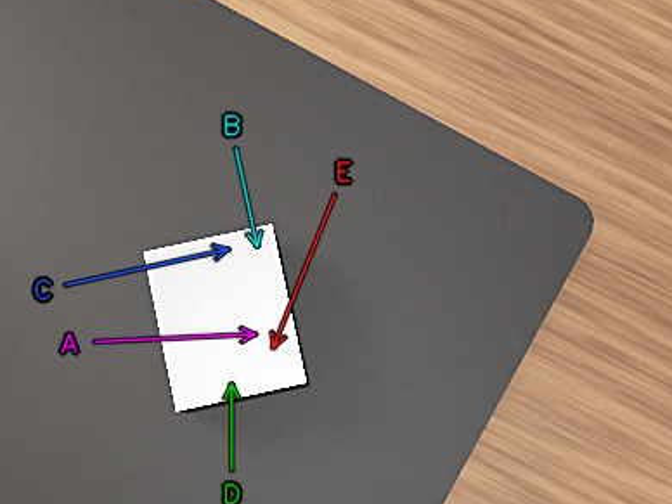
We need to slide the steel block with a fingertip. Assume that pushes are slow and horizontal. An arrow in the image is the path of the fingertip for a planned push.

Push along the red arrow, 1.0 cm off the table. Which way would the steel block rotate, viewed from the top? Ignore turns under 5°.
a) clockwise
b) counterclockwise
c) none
a
